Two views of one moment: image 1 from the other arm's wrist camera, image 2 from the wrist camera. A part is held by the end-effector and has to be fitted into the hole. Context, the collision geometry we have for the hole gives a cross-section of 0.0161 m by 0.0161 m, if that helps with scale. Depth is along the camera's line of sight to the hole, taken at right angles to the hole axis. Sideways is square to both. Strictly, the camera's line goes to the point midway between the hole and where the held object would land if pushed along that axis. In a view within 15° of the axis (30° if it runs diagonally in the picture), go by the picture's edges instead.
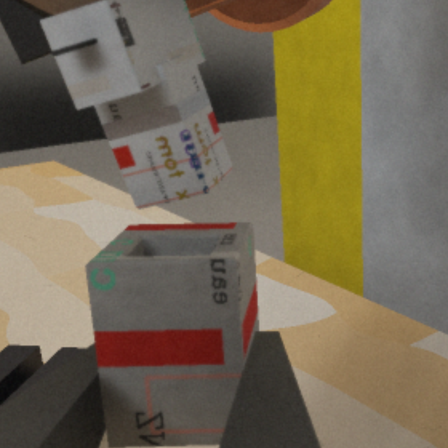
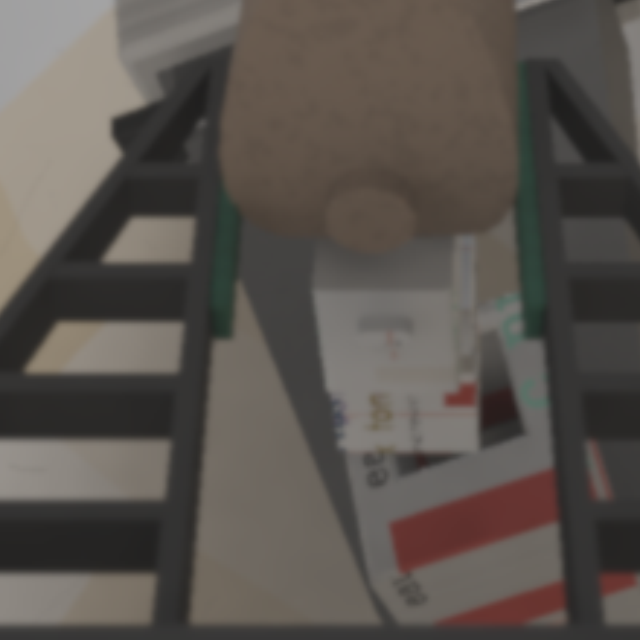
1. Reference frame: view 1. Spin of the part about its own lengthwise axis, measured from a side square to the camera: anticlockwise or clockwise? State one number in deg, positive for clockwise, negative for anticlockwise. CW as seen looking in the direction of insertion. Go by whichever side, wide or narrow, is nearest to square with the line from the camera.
25.8

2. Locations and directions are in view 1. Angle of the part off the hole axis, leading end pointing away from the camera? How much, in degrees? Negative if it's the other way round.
1.3

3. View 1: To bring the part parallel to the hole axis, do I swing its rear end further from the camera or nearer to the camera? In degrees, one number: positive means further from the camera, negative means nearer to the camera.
1.3

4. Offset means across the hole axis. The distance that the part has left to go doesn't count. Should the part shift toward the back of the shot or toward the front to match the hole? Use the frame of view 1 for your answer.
Toward the front

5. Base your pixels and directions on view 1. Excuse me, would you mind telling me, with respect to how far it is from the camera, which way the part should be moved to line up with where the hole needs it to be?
Nearer the camera

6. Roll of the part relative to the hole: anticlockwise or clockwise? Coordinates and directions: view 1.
clockwise

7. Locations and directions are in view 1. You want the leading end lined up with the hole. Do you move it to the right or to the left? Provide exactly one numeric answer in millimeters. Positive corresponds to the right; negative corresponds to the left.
-3.5

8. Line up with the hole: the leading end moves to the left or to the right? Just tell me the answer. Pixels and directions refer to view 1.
left

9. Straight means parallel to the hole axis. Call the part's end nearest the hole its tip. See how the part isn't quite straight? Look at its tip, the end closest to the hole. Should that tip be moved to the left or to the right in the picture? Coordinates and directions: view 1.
Left

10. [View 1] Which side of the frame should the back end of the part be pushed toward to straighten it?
Right

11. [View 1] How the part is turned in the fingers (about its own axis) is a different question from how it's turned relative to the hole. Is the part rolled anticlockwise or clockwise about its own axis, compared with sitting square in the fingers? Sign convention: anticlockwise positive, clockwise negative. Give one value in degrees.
-3.0
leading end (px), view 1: (186, 189)
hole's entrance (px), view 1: (173, 245)
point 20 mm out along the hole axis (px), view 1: (164, 144)
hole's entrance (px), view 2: (447, 399)
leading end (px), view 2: (411, 399)
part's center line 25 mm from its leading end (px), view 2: (398, 252)
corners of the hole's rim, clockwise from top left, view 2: (374, 367), (495, 325), (524, 432), (397, 475)
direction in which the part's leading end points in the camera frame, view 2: [0.07, 0.74, 0.67]
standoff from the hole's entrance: 10.2 mm
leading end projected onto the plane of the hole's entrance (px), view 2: (436, 442)
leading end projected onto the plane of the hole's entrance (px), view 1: (190, 238)

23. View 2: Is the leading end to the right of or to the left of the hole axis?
left

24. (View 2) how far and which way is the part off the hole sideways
3.8 mm left
